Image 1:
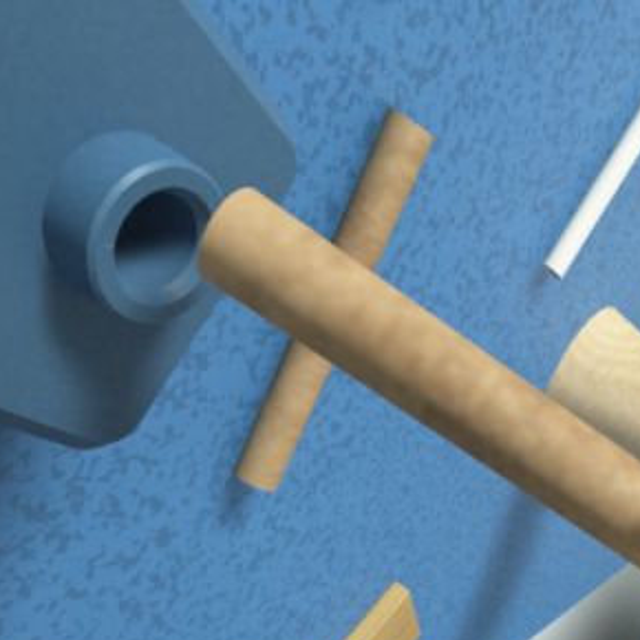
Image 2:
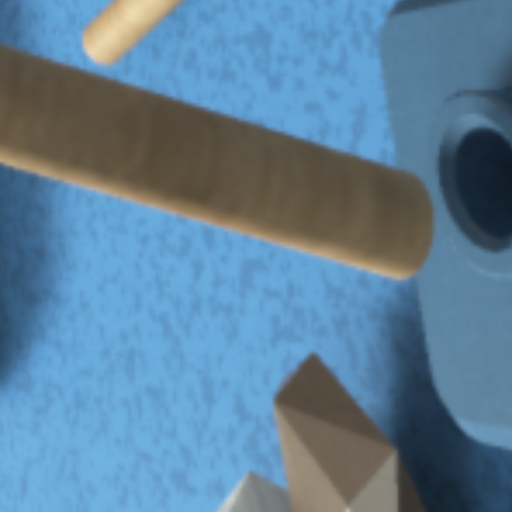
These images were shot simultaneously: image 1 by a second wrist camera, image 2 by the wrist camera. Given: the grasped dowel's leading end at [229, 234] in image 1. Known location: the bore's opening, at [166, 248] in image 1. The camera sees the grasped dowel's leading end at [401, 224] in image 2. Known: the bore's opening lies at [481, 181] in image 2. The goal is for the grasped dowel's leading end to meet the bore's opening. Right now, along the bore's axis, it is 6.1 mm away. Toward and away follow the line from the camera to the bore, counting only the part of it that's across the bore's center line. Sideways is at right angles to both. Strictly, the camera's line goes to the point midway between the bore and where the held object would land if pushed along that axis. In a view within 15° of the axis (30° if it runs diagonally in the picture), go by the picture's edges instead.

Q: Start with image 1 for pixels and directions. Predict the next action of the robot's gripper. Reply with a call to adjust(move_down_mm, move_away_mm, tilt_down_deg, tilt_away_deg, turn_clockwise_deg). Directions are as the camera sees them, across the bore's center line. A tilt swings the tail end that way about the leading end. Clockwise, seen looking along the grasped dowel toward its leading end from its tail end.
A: adjust(3.8, 2.7, -1, -15, 0)

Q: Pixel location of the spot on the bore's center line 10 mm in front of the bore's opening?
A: [264, 312]

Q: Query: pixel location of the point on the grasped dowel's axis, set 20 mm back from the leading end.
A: [445, 382]

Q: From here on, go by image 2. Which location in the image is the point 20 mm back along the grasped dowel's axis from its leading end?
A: [193, 161]

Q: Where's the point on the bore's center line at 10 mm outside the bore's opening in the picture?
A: [384, 185]

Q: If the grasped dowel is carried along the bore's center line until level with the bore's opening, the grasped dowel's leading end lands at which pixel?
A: [459, 221]

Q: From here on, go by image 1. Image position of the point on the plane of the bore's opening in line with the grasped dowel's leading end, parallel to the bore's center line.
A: [167, 194]

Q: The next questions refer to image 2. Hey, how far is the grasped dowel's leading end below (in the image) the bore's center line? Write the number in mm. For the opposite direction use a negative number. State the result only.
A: +3

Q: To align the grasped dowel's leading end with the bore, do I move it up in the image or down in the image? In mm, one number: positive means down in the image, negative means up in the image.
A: -3

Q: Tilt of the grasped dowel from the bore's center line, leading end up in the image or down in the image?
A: Down
